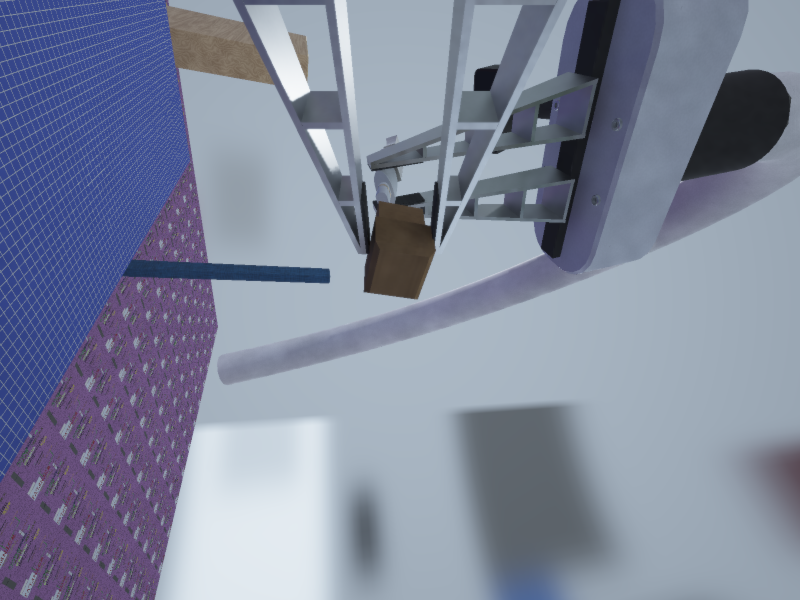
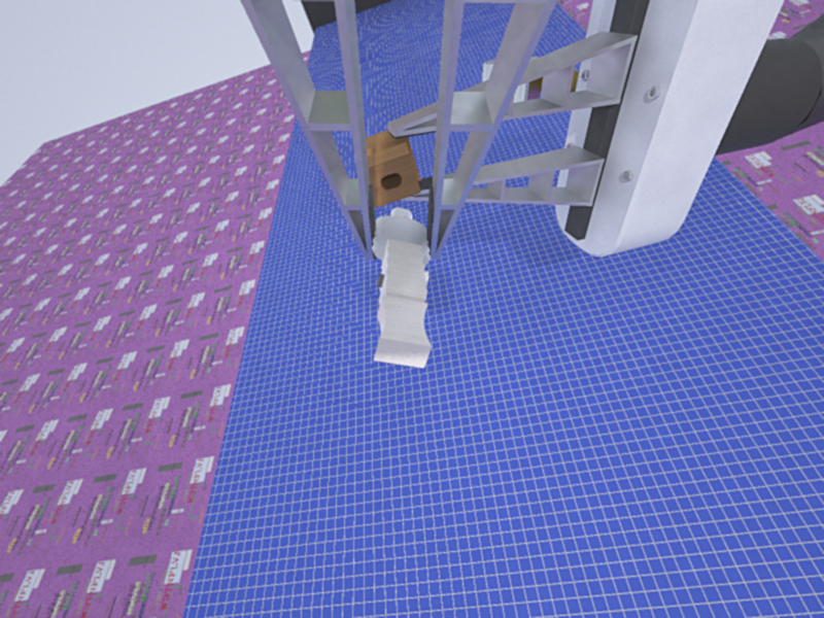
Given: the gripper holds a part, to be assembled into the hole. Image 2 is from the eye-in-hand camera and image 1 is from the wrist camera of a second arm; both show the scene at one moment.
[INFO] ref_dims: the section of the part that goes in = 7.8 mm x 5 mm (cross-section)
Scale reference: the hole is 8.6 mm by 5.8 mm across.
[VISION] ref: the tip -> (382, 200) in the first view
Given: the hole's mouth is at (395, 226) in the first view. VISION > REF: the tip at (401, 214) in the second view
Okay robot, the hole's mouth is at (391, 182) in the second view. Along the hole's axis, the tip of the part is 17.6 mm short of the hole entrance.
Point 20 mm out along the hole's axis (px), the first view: (393, 201)
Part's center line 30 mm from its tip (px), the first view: (388, 174)
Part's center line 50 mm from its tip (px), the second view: (401, 292)
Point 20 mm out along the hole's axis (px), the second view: (396, 206)
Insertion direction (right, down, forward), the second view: [-0.12, -0.68, 0.72]
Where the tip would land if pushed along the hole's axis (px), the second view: (397, 192)
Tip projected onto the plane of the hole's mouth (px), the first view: (383, 223)
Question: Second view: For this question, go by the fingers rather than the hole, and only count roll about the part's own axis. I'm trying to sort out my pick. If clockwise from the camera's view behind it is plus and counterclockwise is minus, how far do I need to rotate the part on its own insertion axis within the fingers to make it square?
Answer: -13°
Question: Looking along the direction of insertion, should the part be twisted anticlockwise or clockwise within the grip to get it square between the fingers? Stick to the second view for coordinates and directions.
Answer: anticlockwise
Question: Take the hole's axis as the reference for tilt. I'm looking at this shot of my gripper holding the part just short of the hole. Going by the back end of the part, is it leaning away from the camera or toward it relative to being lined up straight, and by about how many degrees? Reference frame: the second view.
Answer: Toward the camera, 6°
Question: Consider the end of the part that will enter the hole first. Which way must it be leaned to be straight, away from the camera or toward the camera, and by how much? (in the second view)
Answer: Toward the camera, 6°
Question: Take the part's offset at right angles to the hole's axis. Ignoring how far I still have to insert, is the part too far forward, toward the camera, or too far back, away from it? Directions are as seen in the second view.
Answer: It's too far back.
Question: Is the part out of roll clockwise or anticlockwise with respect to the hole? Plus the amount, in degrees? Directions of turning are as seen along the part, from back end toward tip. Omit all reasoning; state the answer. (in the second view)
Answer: Clockwise, 31 degrees
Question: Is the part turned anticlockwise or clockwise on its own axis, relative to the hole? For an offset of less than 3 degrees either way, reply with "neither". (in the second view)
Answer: Clockwise
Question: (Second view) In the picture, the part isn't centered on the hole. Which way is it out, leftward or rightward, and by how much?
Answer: Rightward, 1 mm
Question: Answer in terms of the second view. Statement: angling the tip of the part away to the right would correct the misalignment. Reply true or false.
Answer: false
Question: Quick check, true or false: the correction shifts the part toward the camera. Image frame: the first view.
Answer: False
